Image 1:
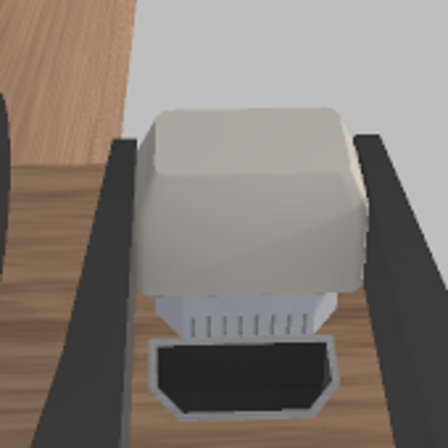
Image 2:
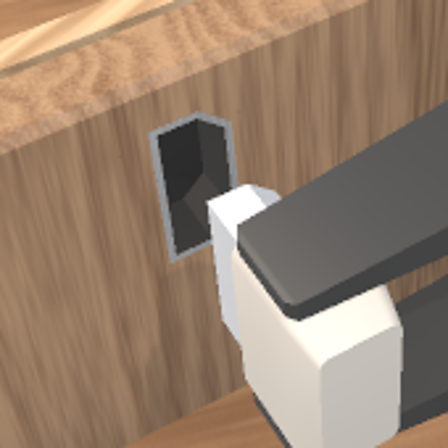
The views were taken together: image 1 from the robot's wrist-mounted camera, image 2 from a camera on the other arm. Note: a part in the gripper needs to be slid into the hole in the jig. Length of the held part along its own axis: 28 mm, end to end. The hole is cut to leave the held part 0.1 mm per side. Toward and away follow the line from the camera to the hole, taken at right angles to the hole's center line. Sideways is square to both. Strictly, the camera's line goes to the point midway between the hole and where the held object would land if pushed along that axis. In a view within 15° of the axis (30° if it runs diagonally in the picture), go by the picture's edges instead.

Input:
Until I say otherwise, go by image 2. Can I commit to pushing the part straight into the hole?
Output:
Yes. It's lined up and straight, so slide it straight in.
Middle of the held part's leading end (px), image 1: [245, 305]
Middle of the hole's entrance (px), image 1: [244, 376]
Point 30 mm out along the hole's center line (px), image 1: [248, 209]
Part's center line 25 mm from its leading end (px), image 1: [249, 157]
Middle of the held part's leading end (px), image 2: [246, 247]
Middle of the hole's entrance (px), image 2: [198, 184]
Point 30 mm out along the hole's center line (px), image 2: [311, 335]
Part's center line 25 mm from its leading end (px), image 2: [349, 384]
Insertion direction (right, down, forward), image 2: [-0.48, -0.62, 0.62]
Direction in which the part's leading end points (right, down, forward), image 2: [-0.48, -0.62, 0.62]
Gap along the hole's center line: 13.4 mm
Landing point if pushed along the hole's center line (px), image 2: [198, 184]
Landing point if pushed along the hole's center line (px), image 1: [243, 377]
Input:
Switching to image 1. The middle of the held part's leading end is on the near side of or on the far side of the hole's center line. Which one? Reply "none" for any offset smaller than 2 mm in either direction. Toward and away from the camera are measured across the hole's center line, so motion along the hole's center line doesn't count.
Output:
none
